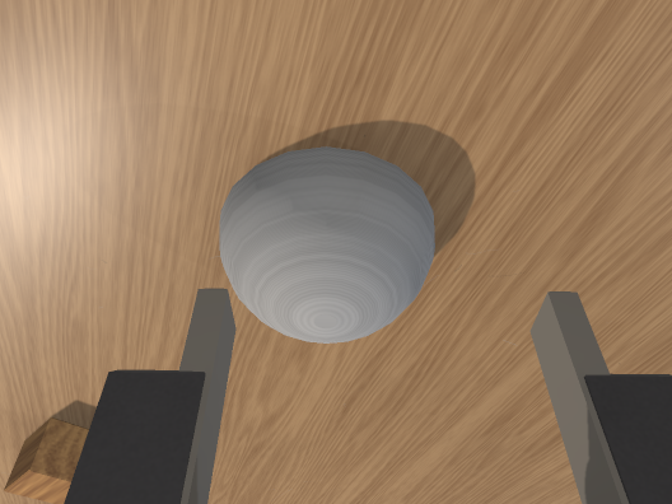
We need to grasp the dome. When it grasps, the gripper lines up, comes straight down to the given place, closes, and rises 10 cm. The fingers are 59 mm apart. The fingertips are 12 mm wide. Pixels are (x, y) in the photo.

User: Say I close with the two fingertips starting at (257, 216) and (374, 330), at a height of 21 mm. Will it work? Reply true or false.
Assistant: false
